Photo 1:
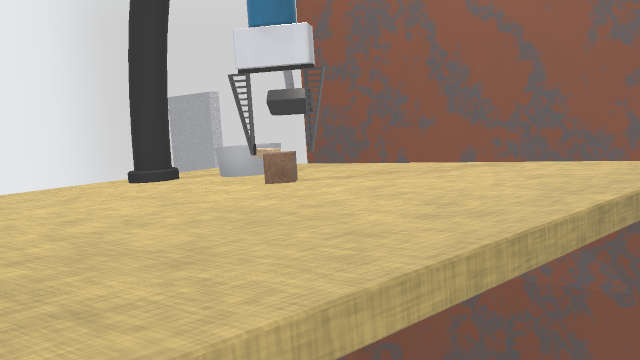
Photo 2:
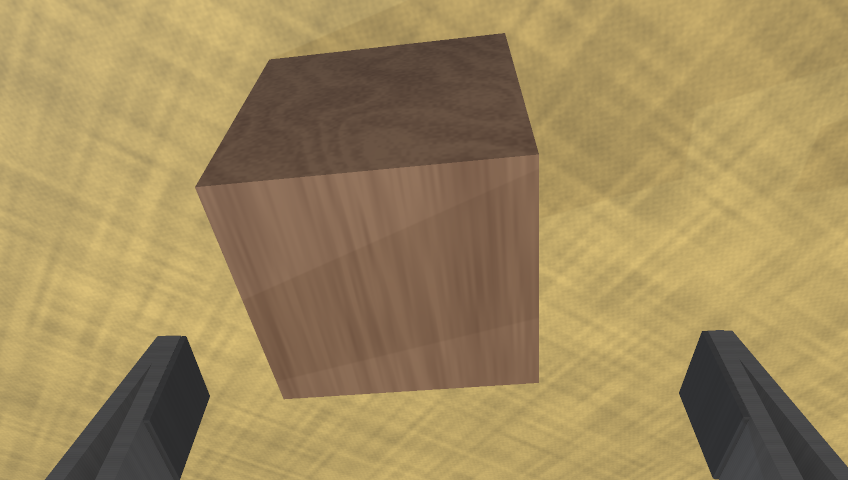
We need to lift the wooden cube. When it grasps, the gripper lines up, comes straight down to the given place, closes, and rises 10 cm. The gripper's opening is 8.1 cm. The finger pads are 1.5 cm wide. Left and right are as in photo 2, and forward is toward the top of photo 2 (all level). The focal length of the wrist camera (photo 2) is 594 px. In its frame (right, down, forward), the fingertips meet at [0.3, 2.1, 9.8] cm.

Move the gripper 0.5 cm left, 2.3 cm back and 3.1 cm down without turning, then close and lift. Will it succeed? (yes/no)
no
